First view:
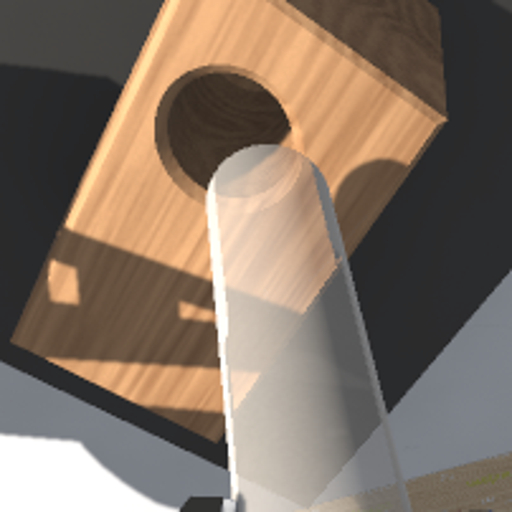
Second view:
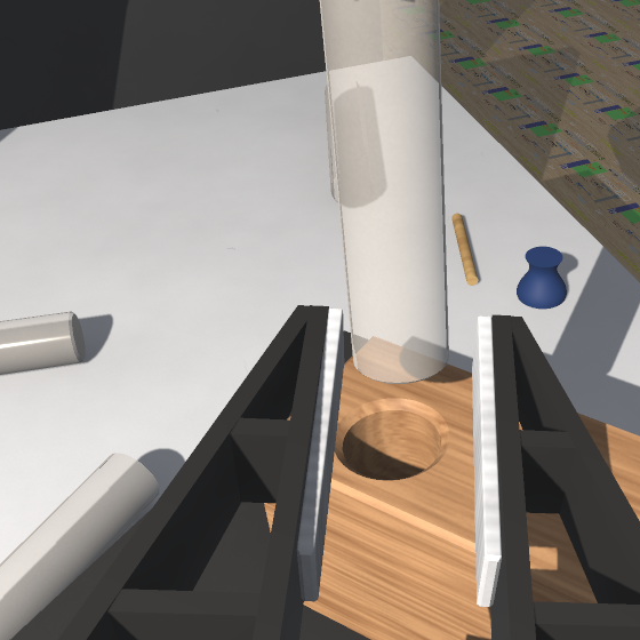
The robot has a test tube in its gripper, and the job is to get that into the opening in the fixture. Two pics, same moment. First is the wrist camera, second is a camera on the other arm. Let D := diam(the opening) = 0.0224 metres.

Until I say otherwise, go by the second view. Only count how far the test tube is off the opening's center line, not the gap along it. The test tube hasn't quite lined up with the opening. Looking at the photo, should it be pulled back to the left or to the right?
It should be pulled back to the left.
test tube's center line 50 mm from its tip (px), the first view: [299, 378]
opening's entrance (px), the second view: [391, 437]
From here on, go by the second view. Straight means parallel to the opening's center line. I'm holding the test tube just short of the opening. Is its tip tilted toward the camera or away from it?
Toward the camera.
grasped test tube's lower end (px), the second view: [401, 361]
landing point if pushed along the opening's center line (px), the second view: [404, 412]
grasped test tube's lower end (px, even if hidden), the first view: [269, 203]
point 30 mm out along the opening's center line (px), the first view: [209, 228]
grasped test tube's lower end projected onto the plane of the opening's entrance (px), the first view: [276, 161]
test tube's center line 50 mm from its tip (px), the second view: [387, 136]
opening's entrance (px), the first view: [229, 143]
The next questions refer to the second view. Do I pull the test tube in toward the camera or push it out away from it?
Pull it in toward the camera, 7.9 mm.
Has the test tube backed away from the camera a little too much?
Yes
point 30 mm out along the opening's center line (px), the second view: [383, 332]
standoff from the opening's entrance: 15.5 mm
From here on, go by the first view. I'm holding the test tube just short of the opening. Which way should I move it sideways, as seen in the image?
Left.
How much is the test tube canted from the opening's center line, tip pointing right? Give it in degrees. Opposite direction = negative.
-9
